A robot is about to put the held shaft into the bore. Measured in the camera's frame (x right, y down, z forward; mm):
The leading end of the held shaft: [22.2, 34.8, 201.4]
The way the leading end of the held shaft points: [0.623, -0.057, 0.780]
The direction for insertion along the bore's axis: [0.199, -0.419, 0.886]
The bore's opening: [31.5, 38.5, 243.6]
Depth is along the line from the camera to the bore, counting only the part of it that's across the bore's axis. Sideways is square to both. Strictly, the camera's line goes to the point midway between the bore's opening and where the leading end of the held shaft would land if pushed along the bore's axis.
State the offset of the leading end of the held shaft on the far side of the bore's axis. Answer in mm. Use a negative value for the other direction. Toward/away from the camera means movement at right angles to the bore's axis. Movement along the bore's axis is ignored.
-21.2
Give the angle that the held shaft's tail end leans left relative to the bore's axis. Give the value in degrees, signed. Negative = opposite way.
29
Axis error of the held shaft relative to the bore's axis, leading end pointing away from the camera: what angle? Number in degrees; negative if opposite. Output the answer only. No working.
16
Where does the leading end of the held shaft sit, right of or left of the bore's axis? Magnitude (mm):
3.6 mm left
